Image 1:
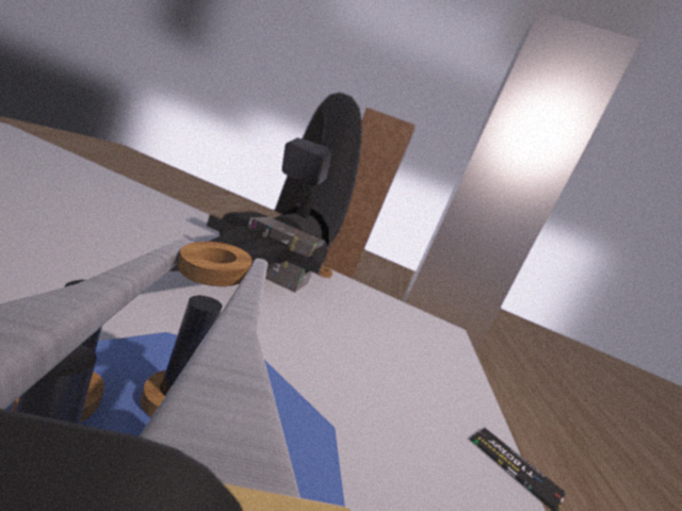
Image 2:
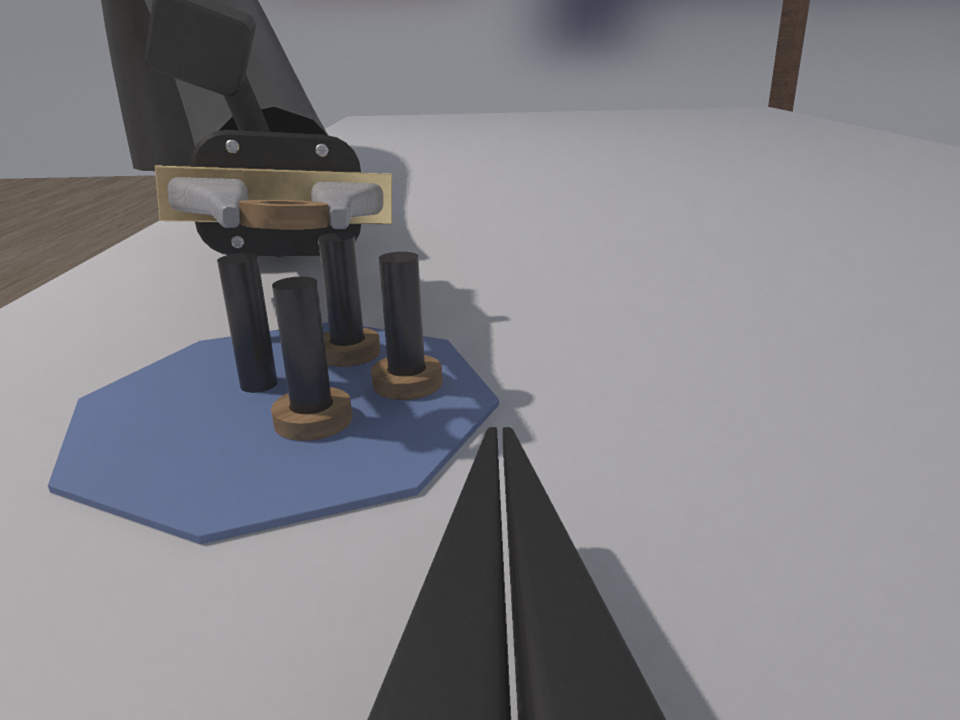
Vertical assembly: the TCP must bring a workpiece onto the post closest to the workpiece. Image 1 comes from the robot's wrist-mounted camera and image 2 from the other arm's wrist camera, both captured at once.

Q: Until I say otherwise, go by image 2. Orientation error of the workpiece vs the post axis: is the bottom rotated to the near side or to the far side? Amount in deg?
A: 7° to the near side
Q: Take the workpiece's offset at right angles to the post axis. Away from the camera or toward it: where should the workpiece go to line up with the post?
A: Toward it
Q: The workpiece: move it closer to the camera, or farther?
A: Closer
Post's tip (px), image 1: (205, 303)
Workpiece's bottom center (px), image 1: (214, 270)
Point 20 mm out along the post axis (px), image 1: (221, 256)
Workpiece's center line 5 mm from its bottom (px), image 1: (216, 258)
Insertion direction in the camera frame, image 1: [-0.37, 0.91, 0.19]
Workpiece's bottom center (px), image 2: (285, 225)
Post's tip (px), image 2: (294, 283)
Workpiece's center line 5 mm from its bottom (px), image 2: (284, 207)
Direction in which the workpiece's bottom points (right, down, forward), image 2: [-0.04, 0.96, 0.28]
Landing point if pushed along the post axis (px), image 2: (292, 278)
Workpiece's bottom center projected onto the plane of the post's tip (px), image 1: (202, 308)
